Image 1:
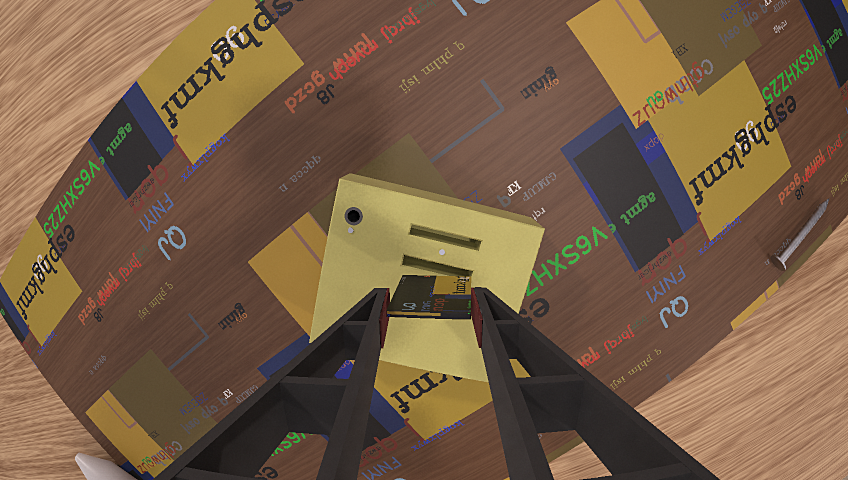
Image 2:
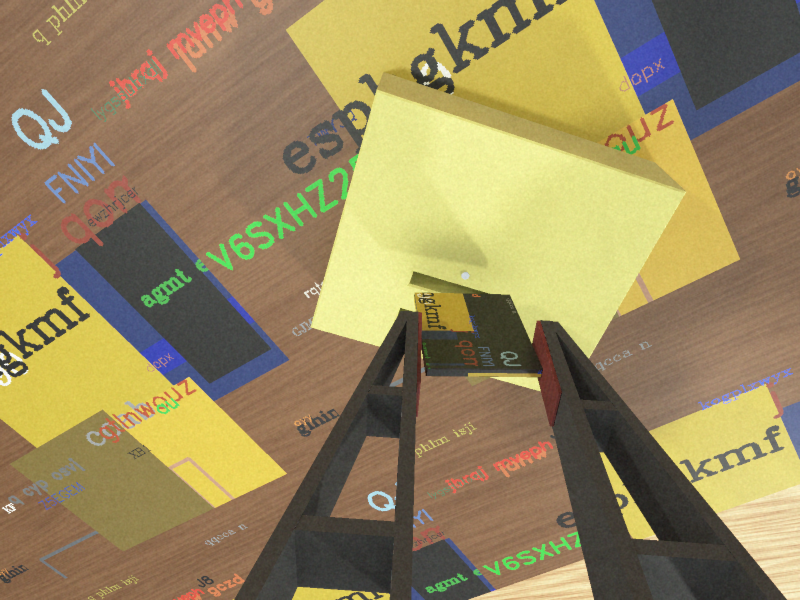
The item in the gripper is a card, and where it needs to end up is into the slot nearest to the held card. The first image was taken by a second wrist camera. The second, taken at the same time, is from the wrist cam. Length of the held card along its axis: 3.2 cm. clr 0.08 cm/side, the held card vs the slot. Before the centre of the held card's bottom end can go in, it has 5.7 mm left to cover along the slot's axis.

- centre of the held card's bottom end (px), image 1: [436, 278]
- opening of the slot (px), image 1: [437, 268]
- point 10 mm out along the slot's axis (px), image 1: [438, 277]
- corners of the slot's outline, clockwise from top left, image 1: [404, 255], [473, 271], [470, 281], [401, 265]
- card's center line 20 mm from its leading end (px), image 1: [431, 299]
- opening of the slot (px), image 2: [458, 292]
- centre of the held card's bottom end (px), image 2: [461, 296]
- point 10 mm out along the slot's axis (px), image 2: [460, 312]
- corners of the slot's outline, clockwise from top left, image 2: [413, 272], [507, 299], [501, 311], [409, 284]
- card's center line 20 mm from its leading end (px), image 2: [475, 340]
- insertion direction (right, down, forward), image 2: [0.04, -0.50, 0.86]
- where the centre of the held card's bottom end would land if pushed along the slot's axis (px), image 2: [460, 285]
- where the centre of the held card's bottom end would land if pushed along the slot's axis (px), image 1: [436, 273]

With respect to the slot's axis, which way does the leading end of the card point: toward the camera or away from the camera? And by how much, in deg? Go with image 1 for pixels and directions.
1 degree toward

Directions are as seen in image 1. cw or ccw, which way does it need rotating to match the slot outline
cw

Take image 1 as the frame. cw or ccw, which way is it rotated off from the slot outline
ccw

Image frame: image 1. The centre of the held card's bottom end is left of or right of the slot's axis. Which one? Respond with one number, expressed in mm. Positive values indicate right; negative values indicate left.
-0.6

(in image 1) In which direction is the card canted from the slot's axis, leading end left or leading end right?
right

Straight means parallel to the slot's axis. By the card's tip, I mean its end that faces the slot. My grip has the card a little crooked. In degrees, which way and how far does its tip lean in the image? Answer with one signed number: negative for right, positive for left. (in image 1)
-6°

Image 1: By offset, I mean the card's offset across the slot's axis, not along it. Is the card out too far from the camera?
Yes

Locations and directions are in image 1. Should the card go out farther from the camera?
No

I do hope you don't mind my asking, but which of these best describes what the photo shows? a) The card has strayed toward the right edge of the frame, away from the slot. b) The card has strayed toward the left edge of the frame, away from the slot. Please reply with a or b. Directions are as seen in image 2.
a

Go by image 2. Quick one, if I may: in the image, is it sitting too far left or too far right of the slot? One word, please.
right
